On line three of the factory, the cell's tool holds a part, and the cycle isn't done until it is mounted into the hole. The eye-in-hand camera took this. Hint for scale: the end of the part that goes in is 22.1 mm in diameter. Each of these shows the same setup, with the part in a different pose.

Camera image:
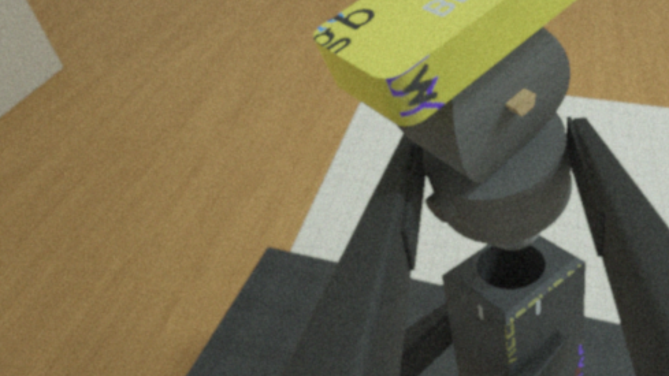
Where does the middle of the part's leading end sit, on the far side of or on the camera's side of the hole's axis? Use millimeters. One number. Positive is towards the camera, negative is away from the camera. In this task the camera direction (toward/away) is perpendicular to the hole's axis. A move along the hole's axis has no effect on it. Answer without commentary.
-2

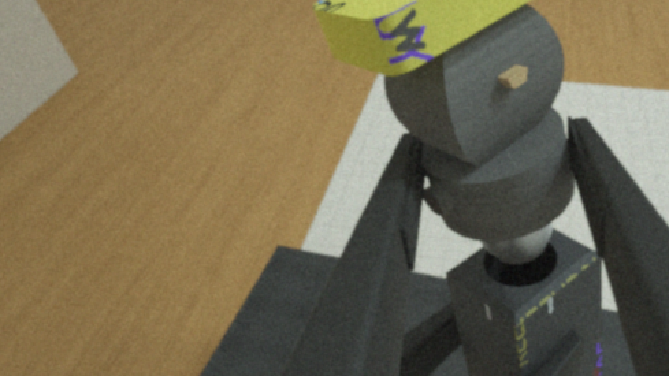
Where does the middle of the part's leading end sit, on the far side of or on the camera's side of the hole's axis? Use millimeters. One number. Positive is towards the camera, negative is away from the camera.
-3

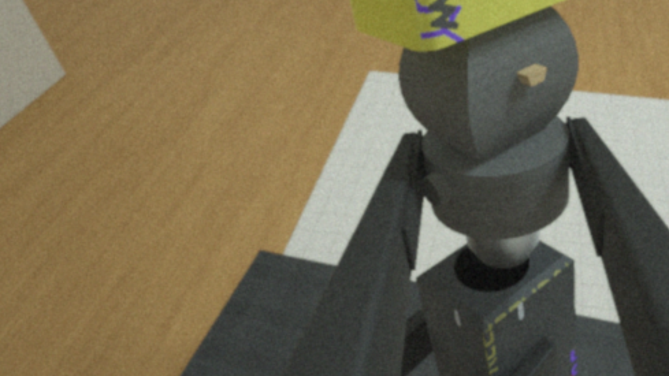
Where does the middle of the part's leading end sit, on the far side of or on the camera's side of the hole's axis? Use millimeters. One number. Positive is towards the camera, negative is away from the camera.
-5

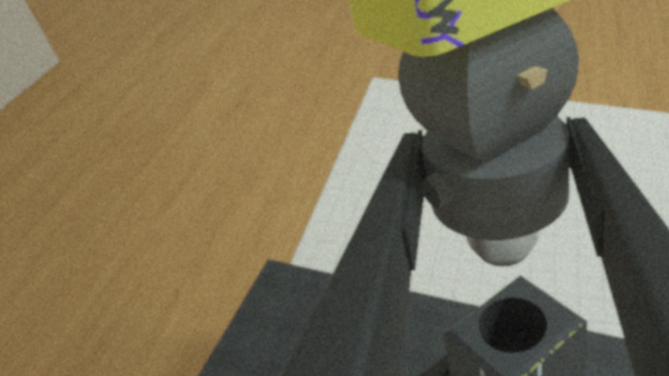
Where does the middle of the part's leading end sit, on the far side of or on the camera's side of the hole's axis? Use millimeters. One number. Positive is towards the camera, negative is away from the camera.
-5

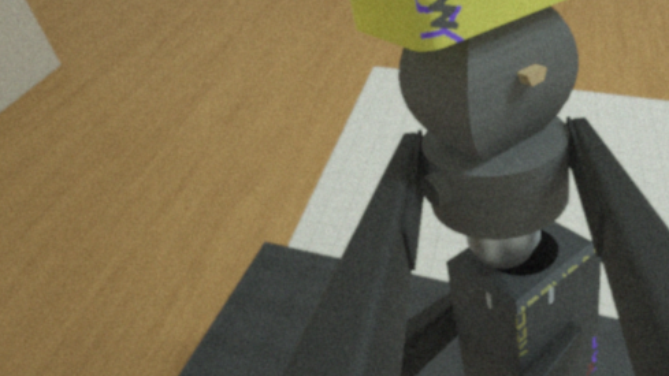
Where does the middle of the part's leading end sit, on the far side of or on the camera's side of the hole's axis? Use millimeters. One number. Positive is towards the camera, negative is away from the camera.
0

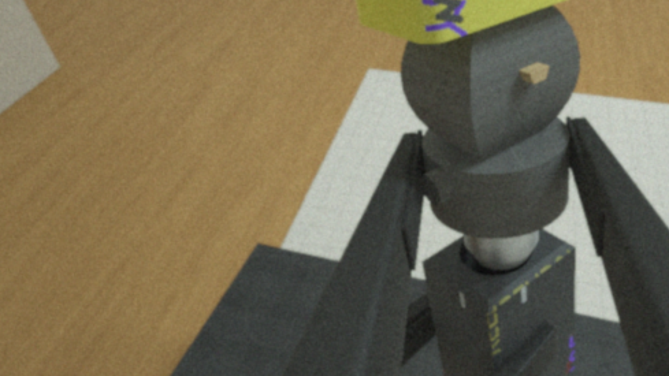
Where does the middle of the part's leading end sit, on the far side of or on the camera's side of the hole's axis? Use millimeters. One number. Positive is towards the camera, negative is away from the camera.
2

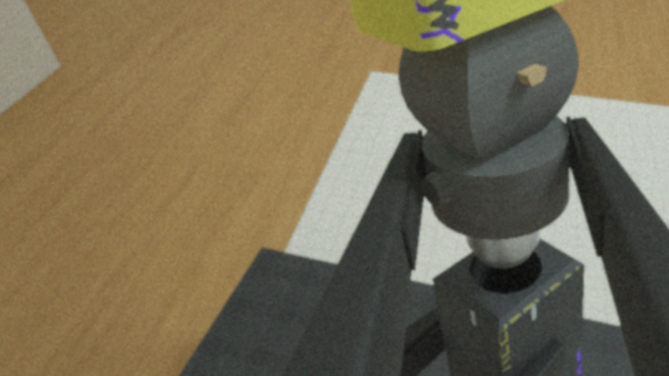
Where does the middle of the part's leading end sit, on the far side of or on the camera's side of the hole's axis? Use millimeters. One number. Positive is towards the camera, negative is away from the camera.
0

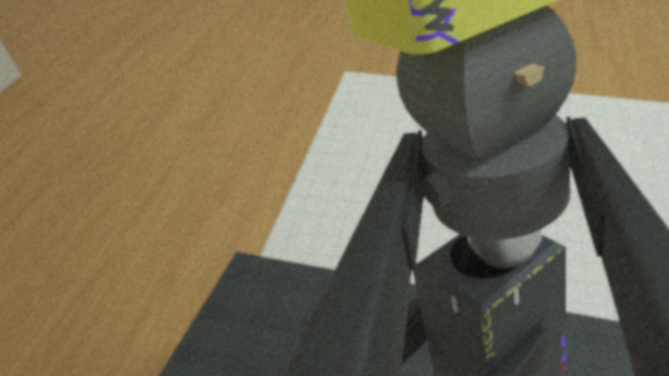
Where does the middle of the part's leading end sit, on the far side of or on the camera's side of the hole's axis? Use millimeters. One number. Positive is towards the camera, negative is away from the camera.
0
